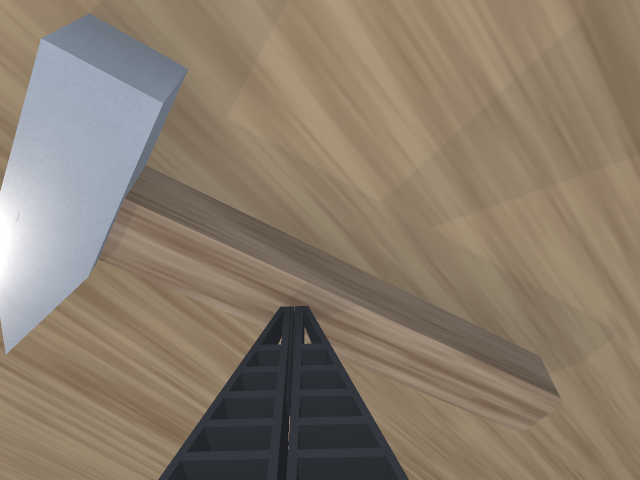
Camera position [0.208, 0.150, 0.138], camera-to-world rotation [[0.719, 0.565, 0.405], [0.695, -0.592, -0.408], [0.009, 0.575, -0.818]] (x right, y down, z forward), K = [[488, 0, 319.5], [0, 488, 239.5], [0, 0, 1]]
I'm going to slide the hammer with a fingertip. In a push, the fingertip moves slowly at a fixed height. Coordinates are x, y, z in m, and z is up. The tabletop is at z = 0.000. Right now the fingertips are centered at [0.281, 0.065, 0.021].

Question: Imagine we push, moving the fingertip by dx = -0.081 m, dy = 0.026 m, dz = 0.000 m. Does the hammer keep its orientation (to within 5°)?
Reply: No.

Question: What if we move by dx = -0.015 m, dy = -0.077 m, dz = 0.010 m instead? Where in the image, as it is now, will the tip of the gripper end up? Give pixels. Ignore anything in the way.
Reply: [121, 424]
